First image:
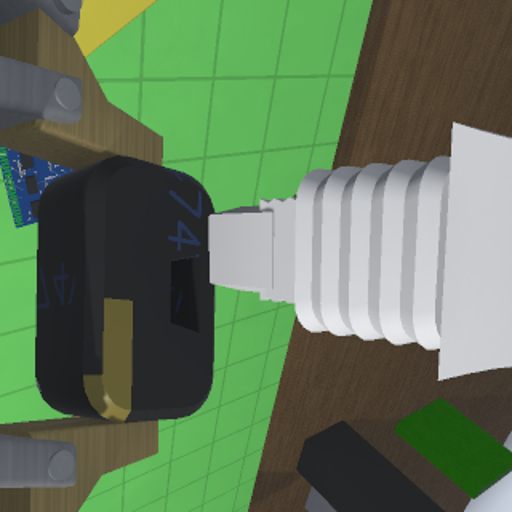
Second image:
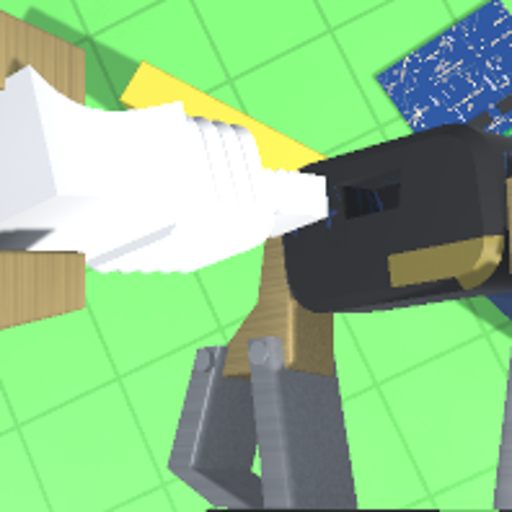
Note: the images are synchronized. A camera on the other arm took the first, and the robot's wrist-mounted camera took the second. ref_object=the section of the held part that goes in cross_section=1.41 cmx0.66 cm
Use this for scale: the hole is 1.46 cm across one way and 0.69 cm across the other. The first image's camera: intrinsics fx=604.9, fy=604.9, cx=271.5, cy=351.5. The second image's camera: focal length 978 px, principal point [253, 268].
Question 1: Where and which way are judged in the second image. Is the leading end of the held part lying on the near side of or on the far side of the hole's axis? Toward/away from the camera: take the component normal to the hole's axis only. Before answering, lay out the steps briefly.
The second image: tip at [297, 209], hole at [369, 194]
The first image: tip at [223, 249], hole at [185, 292]
Let g be the gap along the axis, d the offset away from the second image's camera, and s the offset downward in the second image
s ≈ 4.1 mm
In the second image it looks 11.8 mm out along the axis: 0.58 g + 0.81 d - 0.02 s = 11.8
In the first image it looks -6.7 mm across the axis (down is positive): -0.89 d - 0.45 s = -6.7
Solving: g = 12.9 mm, d = 5.5 mm
So: far side
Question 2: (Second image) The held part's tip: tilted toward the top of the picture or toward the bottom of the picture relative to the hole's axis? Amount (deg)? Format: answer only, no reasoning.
0°
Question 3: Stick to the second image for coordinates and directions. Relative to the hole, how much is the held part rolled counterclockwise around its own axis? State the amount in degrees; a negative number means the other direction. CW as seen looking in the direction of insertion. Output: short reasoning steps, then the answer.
Across its tip, its midline runs from [292, 192] to [301, 226]
Matched to the hole, that would run from [295, 191] to [299, 227]
So it's rolled about 8° counterclockwise
So: +8
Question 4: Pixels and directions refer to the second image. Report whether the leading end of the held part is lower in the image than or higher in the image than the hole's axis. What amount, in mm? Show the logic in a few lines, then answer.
Tip at [297, 209], hole at [369, 194]
Gap along the axis ≈ 12.9 mm
Pushed straight in, it lands at [342, 214]
Its miss has a component of 22.8 px toward the bottom of the picture
Scale that way ≈ 5.59 px/mm
Offset = 22.8 / 5.59 = 4.1 mm
So: 4.1 mm lower
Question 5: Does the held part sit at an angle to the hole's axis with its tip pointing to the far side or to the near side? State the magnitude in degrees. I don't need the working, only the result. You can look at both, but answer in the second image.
8° to the far side
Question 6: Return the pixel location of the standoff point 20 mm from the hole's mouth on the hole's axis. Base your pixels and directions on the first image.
[263, 285]
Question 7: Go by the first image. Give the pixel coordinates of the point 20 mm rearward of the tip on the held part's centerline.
[311, 251]
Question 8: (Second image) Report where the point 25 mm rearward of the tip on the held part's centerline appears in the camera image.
[210, 200]
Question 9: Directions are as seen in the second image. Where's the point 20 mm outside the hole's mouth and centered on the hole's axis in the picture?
[298, 184]
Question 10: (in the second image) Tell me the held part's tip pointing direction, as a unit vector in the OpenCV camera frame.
[0.56, 0.00, 0.83]
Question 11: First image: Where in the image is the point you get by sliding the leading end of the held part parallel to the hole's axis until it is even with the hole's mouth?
[176, 256]
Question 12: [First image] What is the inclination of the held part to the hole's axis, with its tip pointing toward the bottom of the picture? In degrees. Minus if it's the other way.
-7
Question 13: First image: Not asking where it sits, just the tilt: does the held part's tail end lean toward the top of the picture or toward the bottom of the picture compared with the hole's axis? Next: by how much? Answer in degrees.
7° down
